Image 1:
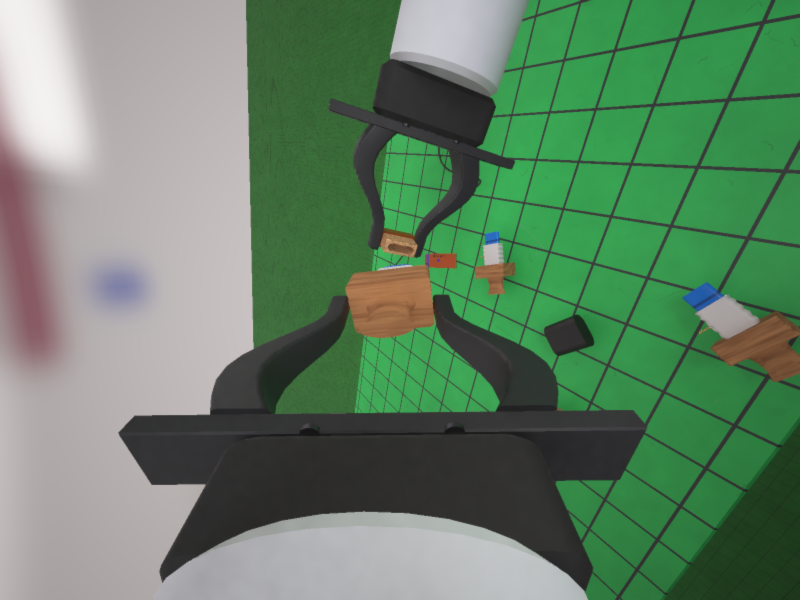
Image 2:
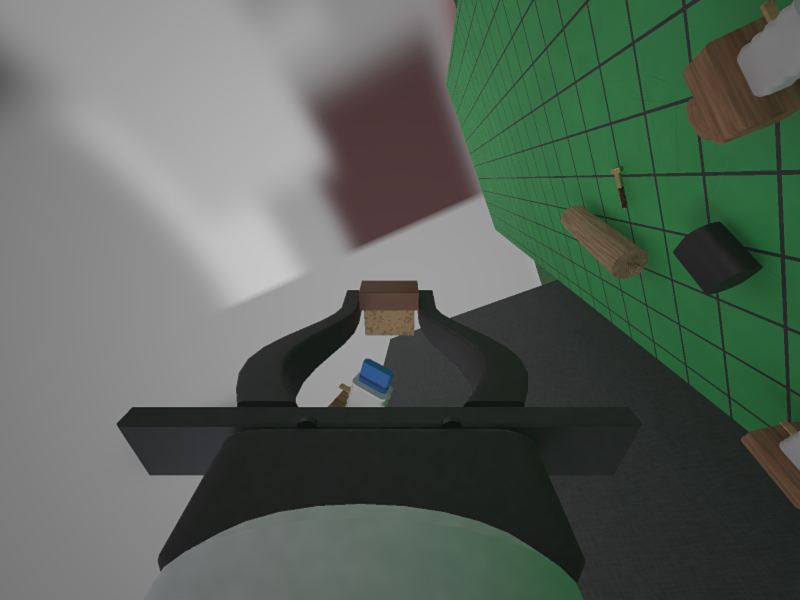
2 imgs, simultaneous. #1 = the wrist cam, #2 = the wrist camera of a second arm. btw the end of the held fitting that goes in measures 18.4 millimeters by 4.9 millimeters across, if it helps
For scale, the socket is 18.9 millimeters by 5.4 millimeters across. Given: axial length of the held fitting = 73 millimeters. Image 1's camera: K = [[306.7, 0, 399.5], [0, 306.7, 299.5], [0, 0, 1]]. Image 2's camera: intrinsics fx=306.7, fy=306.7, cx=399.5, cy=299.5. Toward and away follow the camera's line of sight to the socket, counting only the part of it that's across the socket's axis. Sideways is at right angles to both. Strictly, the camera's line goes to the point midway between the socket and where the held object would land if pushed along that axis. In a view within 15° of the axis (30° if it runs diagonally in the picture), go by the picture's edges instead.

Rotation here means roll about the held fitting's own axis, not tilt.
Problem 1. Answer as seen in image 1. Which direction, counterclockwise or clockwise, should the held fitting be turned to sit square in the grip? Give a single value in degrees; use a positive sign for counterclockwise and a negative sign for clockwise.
-8
